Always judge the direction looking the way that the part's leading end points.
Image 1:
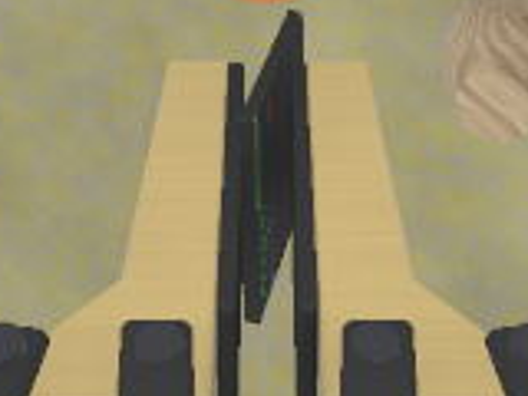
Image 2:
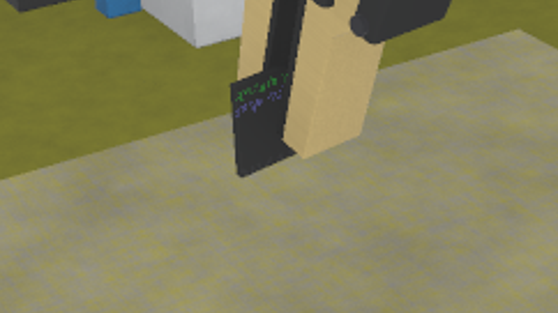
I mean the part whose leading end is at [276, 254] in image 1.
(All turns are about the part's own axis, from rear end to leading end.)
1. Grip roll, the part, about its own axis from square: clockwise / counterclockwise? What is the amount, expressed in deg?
Clockwise, 16 degrees
